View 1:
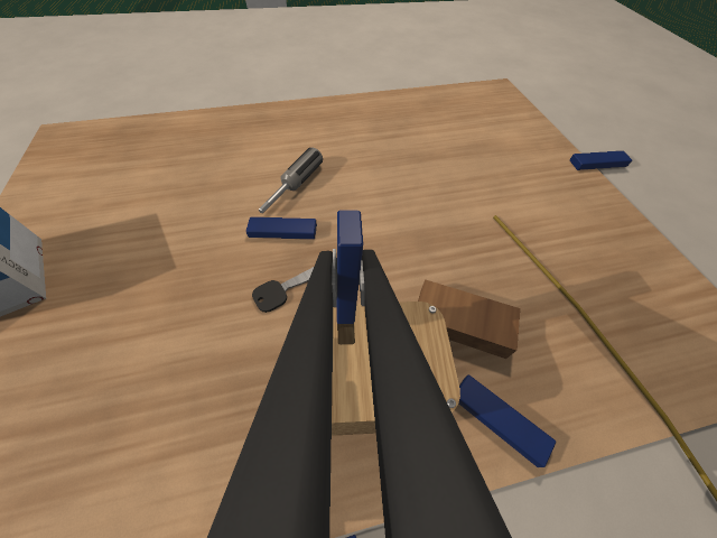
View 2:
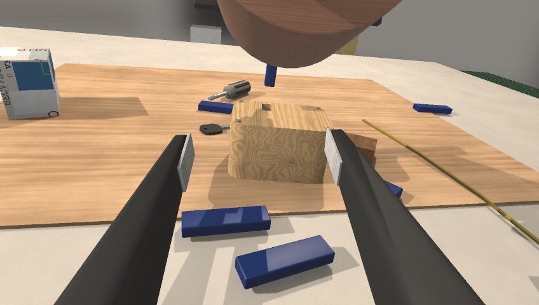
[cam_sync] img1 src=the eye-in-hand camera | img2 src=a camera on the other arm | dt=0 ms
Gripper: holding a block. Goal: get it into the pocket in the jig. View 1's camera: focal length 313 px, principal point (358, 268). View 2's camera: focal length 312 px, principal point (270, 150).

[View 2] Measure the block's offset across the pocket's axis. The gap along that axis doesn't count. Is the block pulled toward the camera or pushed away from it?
pushed
